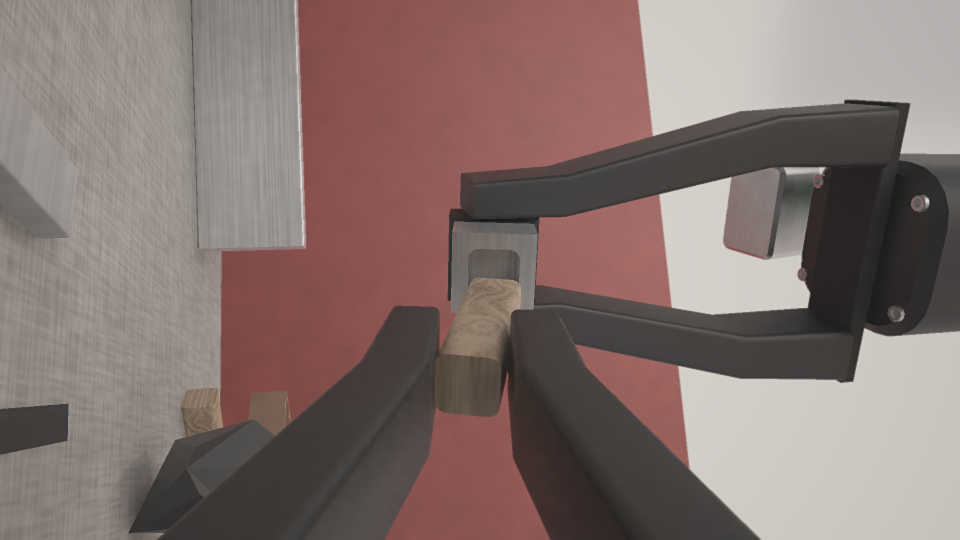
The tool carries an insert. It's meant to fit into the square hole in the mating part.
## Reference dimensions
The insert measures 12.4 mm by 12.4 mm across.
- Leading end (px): (494, 302)
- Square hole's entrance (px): (493, 274)
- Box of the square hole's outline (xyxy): [467, 248, 520, 299]
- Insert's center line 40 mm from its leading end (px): (468, 382)
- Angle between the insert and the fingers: 8.6 degrees
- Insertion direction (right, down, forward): [0.00, -0.28, 0.96]
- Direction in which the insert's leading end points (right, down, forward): [0.14, -0.33, 0.93]
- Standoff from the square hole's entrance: 11.6 mm
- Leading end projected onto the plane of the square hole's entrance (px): (494, 287)
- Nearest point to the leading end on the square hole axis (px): (494, 288)
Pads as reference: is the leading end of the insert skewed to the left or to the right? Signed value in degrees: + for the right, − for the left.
8.0
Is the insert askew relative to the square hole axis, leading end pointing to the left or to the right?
Right
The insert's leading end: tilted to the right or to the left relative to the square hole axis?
Right
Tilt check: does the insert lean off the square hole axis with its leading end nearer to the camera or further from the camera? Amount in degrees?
Nearer, 2.4 degrees
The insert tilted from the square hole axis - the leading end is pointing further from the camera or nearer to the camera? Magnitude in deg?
Nearer, 2.4 degrees
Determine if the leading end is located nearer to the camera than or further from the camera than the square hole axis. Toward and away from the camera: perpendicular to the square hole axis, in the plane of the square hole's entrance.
Further
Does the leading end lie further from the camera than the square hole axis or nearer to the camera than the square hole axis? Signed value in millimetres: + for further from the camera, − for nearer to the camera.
3.7
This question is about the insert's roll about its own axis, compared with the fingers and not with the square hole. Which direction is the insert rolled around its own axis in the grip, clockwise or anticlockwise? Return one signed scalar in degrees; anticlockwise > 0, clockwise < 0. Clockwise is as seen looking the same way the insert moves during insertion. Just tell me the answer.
0.2
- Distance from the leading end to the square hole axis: 3.7 mm
